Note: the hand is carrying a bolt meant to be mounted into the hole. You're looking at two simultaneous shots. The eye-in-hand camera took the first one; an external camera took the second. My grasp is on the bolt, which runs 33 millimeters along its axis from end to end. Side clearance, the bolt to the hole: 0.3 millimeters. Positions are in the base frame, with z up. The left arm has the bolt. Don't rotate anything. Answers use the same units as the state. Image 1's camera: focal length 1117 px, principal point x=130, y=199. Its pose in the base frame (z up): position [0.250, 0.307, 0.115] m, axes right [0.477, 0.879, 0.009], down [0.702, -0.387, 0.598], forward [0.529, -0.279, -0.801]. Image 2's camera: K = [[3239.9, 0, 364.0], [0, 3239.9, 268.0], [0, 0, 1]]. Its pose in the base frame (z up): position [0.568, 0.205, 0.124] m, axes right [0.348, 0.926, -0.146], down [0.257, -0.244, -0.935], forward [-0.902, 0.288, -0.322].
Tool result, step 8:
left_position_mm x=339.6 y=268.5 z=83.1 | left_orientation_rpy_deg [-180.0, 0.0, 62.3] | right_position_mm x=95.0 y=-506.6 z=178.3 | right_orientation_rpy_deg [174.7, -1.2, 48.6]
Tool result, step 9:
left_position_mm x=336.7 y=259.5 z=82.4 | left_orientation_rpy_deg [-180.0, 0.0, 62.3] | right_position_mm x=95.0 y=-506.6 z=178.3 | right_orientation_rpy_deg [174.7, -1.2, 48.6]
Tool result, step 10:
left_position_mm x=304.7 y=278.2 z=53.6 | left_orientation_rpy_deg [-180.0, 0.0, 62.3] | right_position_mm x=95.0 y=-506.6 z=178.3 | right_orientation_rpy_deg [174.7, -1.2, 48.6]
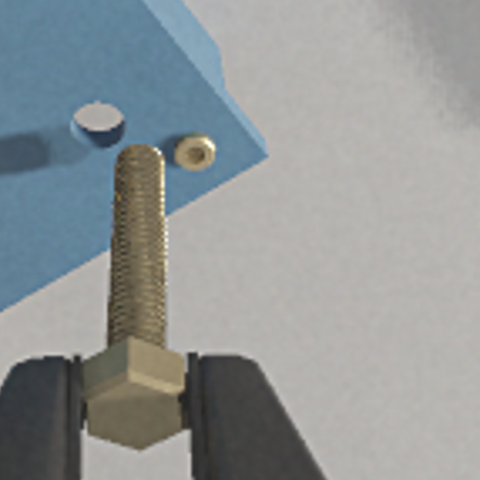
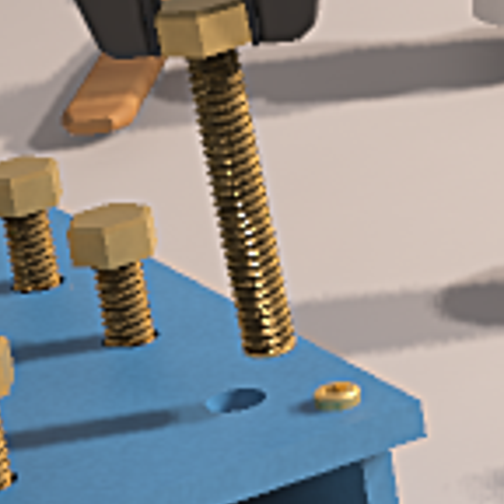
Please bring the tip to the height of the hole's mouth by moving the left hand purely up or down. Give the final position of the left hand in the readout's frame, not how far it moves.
x=304.7 y=278.2 z=48.6
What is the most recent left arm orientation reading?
[-180.0, 0.0, 62.3]
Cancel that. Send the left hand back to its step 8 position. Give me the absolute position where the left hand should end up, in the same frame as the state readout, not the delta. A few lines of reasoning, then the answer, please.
Now at x=304.7 y=278.2 z=53.6
Move by x=34.9 y=-9.7 z=29.5
x: 304.7 + 34.9 = 339.6
y: 278.2 - 9.7 = 268.5
z: 53.6 + 29.5 = 83.1
So: x=339.6 y=268.5 z=83.1
